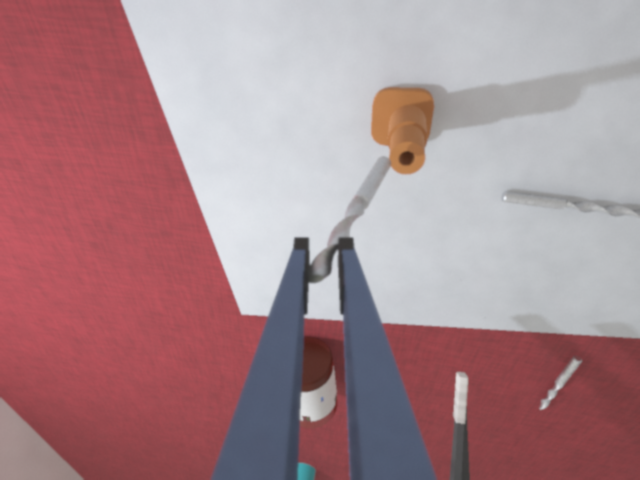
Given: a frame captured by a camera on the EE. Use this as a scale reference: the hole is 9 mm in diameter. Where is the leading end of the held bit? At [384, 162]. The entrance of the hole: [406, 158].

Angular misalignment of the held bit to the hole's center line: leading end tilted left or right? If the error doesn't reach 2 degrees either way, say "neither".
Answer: Right

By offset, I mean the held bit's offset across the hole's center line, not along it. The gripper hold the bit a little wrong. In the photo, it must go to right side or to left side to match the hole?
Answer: Right side

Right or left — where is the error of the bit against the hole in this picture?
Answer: Left

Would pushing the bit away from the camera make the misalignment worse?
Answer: No

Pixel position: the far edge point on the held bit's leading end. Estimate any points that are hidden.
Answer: [383, 168]

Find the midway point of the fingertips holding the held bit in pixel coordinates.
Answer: [323, 250]

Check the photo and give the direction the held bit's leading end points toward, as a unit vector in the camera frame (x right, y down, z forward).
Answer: [0.37, -0.58, 0.72]

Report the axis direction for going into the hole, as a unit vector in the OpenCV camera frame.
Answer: [0.18, -0.62, 0.77]

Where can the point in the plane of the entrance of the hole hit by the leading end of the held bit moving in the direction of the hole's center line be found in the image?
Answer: [385, 153]

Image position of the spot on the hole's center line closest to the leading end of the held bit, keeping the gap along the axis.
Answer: [406, 167]

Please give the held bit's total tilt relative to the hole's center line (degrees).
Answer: 12
